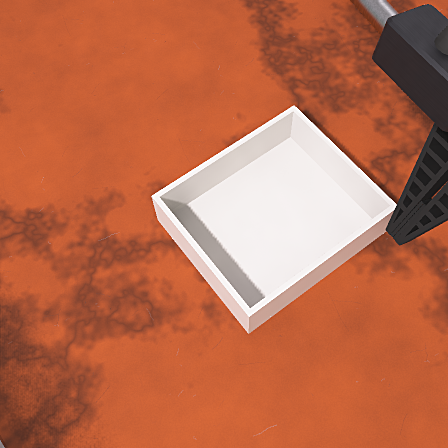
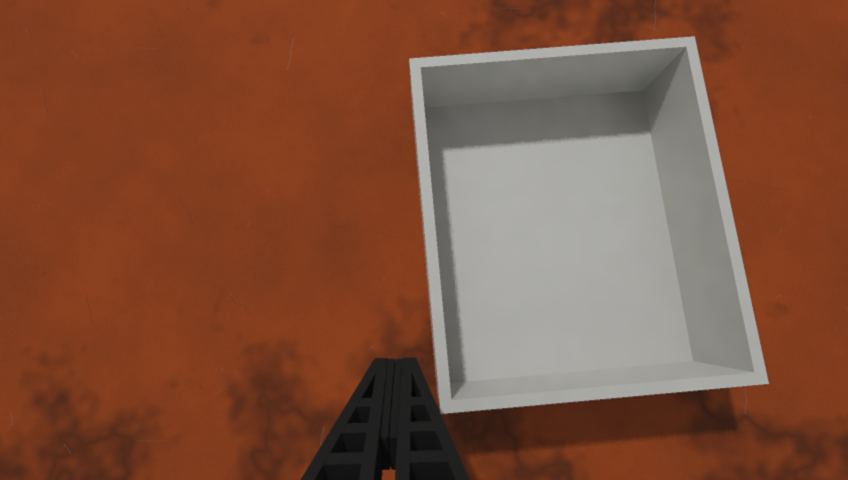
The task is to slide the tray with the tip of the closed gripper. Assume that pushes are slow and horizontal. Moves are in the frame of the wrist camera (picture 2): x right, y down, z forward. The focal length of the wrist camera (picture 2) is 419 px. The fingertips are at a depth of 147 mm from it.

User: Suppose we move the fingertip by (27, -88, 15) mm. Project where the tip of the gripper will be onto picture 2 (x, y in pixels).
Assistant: (467, 132)

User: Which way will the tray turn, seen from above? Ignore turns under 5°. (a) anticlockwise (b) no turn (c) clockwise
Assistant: c
